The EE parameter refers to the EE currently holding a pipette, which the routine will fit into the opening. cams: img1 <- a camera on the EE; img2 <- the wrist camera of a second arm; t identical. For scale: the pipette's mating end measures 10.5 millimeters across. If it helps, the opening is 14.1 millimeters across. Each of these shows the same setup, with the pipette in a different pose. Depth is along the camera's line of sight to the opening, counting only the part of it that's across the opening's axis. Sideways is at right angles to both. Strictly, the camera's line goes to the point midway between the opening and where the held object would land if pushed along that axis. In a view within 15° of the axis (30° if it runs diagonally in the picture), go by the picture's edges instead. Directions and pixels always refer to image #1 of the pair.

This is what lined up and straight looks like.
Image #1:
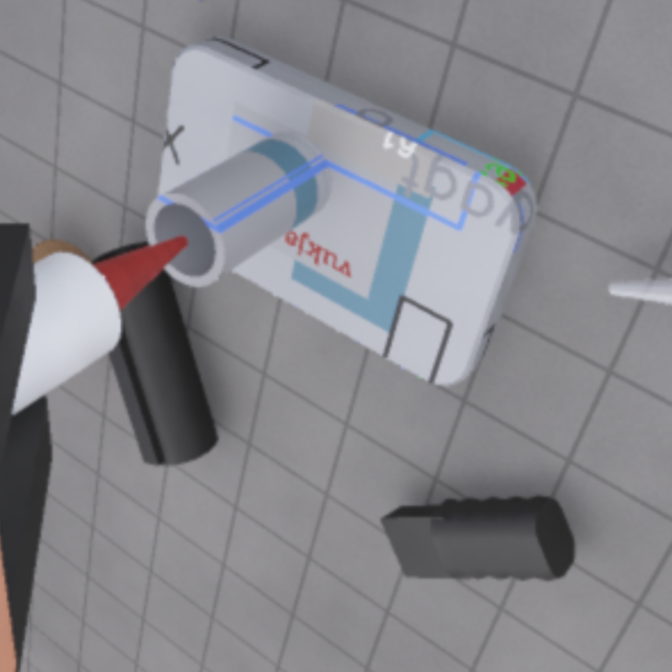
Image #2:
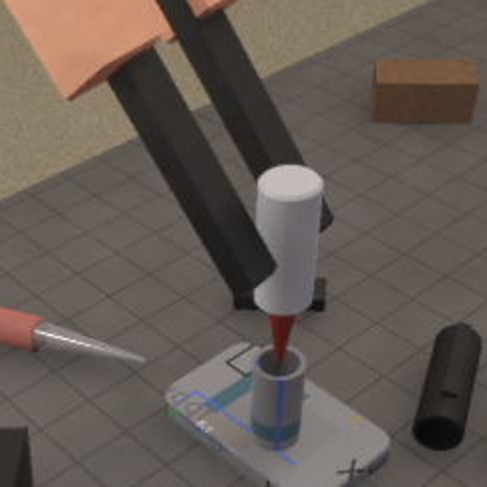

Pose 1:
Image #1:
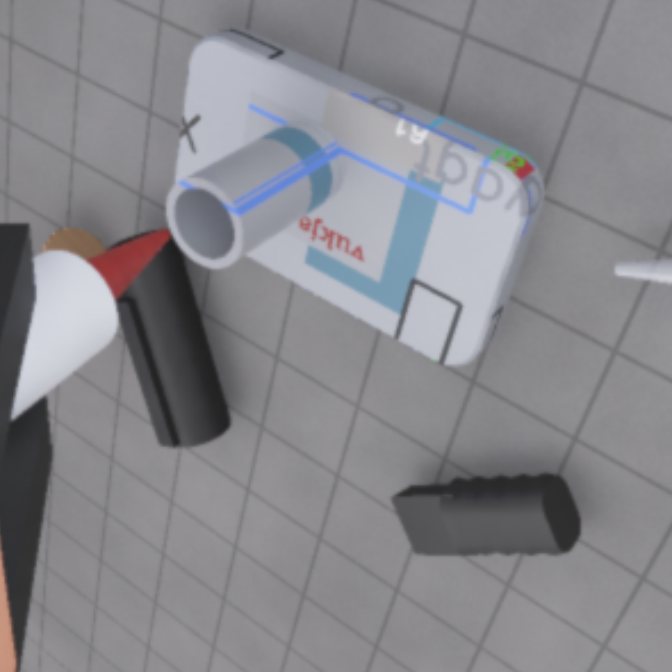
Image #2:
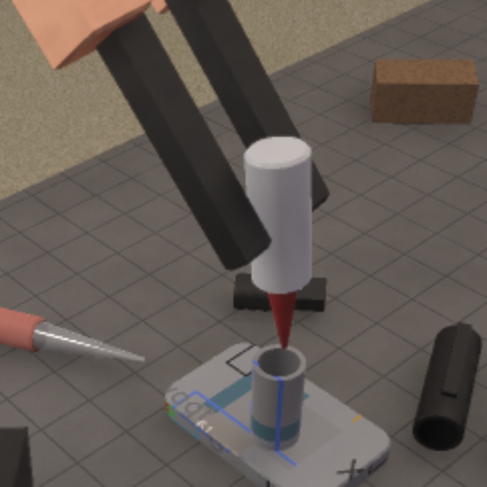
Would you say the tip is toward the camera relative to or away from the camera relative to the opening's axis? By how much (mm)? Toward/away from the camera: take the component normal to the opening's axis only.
Away, 1.1 mm
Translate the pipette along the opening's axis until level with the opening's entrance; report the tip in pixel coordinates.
(194, 216)
